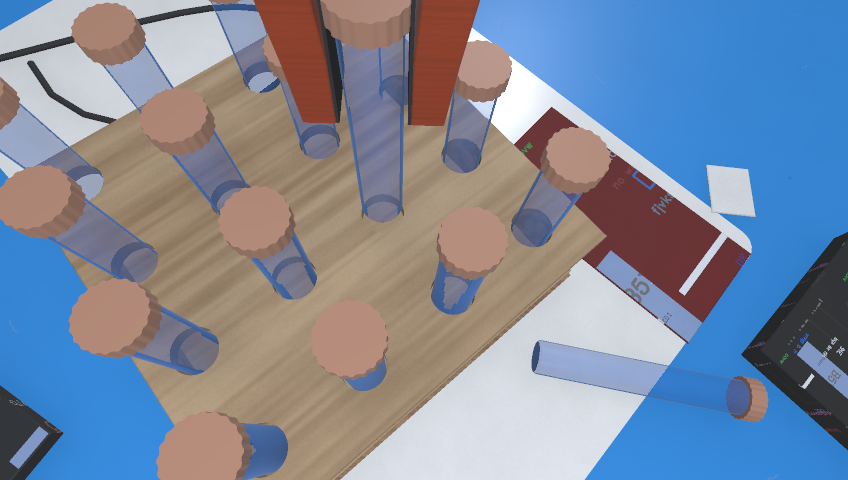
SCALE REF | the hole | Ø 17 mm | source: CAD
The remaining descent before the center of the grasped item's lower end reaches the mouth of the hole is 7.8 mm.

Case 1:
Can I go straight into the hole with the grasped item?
Yes. It's lined up and straight, so slide it straight in.
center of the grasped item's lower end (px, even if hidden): (382, 204)
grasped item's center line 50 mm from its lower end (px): (377, 131)
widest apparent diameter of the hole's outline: 43 px
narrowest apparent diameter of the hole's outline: 38 px
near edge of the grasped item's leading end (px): (383, 221)
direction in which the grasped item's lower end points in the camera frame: [-0.05, 0.36, 0.93]
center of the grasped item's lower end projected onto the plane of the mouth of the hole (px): (382, 213)
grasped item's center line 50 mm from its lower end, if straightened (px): (377, 131)
